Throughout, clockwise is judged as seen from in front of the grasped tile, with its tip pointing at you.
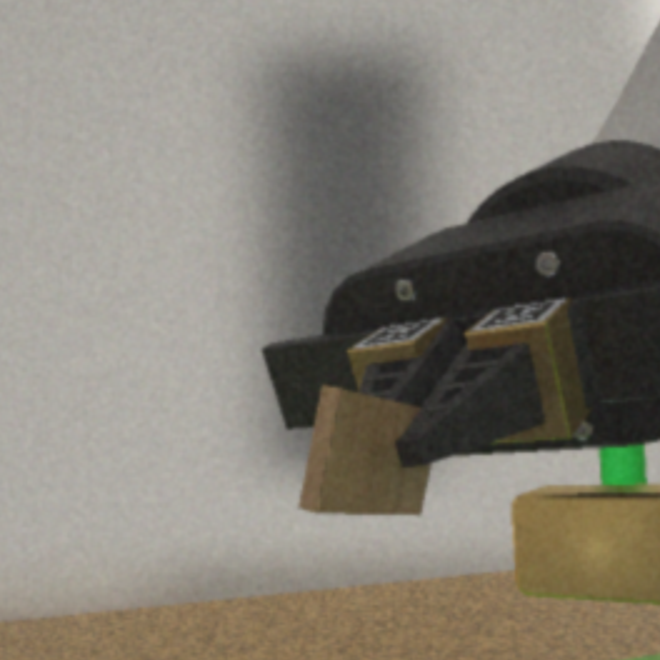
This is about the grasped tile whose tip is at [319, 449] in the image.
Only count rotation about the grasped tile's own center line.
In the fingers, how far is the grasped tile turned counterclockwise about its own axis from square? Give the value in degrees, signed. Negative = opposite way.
-14

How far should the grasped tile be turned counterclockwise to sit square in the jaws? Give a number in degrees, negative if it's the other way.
14
